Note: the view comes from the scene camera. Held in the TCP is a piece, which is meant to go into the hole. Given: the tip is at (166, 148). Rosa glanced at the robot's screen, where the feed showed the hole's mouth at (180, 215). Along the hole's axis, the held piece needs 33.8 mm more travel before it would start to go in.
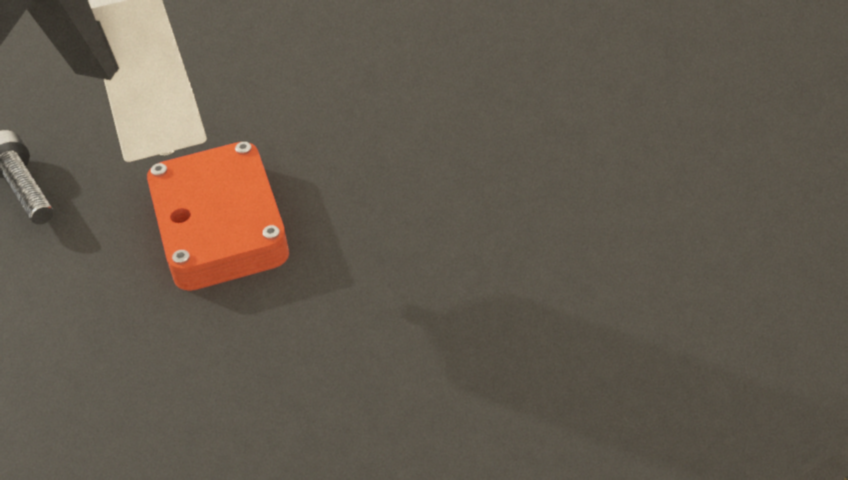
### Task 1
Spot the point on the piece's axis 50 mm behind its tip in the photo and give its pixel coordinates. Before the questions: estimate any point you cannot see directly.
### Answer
(136, 46)

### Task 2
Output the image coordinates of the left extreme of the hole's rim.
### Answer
(170, 218)

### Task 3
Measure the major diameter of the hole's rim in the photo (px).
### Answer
21 px

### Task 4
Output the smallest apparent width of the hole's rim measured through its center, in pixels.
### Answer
14 px

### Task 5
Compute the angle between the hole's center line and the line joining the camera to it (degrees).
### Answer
46 deg

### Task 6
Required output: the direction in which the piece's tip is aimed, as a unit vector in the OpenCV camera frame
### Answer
[0.06, 0.68, 0.73]

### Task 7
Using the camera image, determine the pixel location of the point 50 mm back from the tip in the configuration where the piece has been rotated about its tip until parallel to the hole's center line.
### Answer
(136, 46)

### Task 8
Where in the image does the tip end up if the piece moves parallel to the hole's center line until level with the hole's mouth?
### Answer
(183, 209)

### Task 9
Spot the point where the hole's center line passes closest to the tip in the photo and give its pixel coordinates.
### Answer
(162, 155)

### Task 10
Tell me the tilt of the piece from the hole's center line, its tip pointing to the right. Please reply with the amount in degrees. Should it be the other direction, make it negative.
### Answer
0

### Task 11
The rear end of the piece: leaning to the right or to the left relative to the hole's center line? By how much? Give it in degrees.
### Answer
0 deg

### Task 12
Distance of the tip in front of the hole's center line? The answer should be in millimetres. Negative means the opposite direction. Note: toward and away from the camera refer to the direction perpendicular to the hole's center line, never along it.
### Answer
-3.0

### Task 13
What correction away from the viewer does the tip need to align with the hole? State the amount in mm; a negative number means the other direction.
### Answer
-3.0

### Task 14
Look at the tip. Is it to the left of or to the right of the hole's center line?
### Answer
right

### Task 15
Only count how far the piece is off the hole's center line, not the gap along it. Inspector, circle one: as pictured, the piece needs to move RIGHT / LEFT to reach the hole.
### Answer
Left
